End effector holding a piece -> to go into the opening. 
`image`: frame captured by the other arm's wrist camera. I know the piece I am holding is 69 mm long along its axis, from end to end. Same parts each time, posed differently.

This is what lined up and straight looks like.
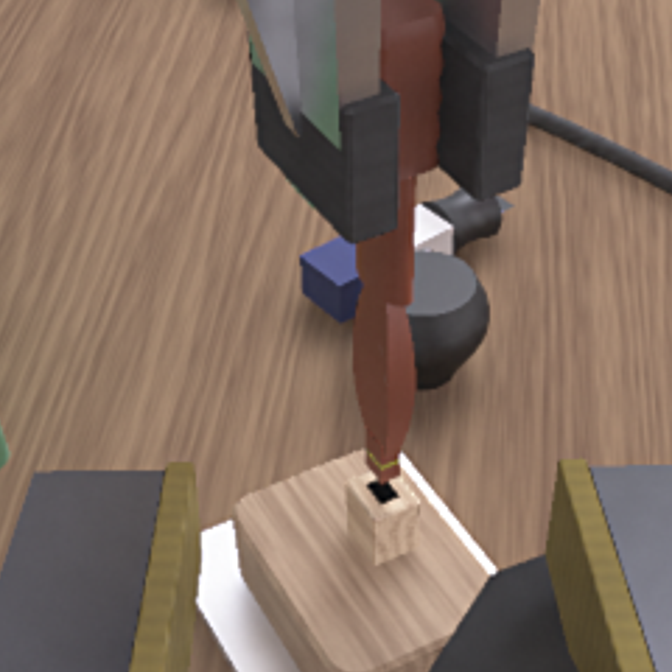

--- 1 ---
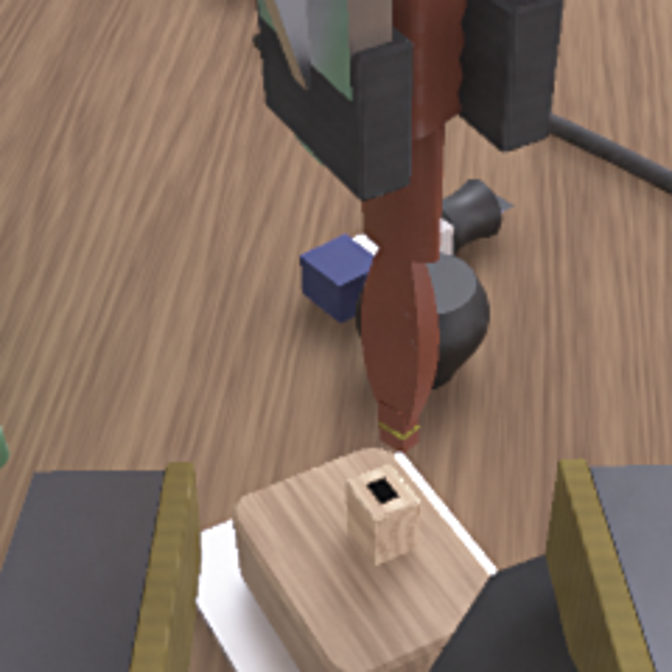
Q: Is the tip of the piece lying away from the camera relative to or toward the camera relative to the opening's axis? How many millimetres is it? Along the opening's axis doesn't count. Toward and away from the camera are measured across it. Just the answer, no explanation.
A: away, 1 mm

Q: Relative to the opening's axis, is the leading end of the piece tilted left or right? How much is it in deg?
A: 0°
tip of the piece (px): [398, 441]

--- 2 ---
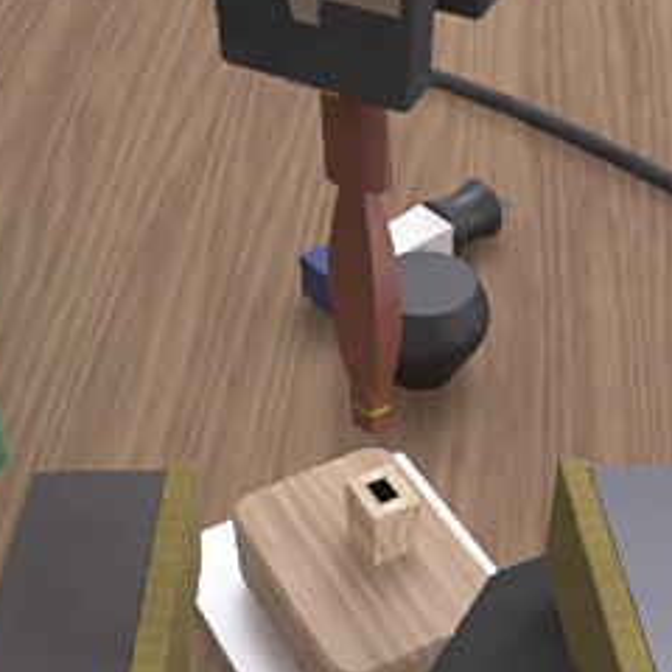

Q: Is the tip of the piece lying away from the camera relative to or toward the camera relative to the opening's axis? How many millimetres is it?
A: toward, 3 mm

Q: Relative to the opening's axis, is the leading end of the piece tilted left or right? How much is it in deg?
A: right, 3°
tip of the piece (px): [371, 426]
